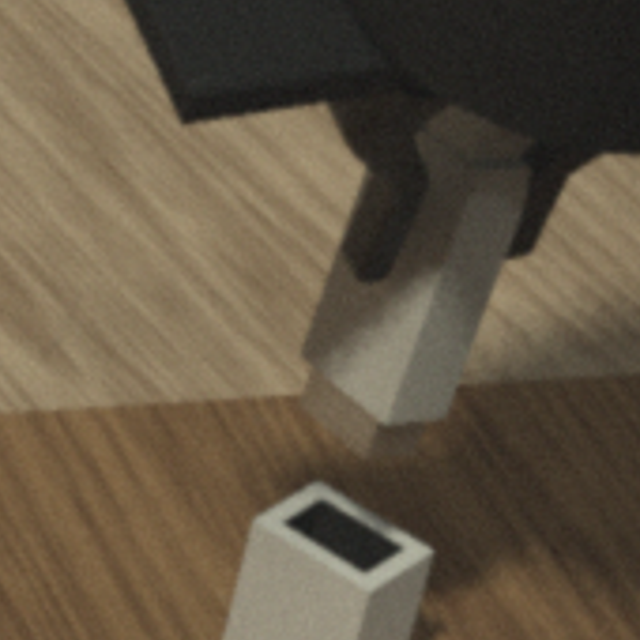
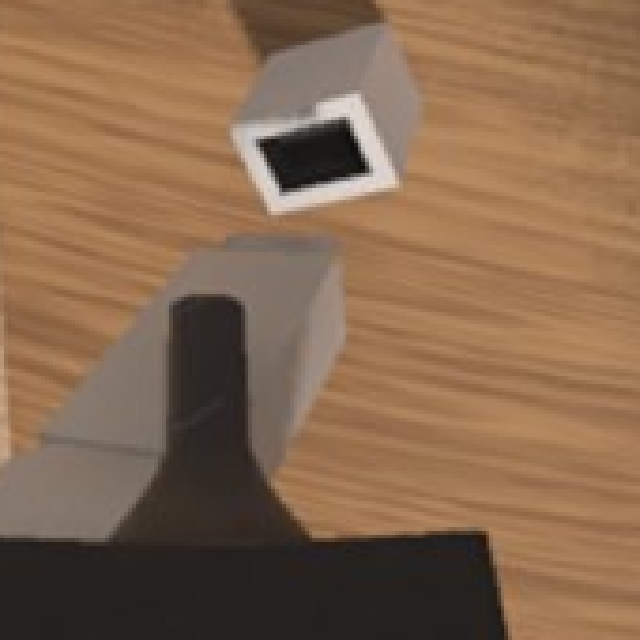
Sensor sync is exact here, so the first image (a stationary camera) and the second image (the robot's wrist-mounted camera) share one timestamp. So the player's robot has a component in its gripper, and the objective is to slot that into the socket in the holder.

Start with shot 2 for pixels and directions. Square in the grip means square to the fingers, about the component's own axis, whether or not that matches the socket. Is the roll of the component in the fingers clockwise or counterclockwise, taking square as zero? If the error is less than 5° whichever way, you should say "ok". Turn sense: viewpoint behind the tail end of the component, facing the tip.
Counterclockwise
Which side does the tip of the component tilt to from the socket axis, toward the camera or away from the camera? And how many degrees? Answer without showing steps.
7° away
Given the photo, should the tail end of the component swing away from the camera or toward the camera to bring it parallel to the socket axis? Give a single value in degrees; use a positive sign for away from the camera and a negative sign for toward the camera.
+7
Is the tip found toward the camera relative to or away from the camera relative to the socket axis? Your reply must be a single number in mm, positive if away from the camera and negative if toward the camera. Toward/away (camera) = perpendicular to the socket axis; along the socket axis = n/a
+2.9
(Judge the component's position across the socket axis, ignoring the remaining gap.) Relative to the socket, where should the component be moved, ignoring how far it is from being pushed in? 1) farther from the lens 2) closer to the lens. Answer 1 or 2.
2
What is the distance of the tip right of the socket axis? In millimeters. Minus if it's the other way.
+2.5
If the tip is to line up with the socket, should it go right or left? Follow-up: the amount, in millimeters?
2.5 mm left
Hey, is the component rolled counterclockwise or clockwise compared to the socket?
Clockwise
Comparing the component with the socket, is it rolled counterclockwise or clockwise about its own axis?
Clockwise
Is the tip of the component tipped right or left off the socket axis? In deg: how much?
6° right
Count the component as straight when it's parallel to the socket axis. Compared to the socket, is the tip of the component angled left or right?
Right.
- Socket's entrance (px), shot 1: (343, 535)
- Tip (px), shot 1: (355, 430)
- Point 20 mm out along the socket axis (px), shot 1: (375, 413)
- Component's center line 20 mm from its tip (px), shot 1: (404, 297)
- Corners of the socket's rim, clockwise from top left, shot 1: (280, 522), (322, 497), (406, 548), (365, 574)
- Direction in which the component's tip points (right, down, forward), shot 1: [-0.23, 0.88, 0.42]
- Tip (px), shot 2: (287, 265)
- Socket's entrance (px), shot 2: (313, 156)
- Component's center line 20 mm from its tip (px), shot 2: (229, 354)
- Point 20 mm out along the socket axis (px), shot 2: (273, 246)
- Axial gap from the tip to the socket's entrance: 18.9 mm
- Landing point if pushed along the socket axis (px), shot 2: (323, 180)
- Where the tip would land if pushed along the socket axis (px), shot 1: (325, 545)
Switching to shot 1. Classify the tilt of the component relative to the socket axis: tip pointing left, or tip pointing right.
Left
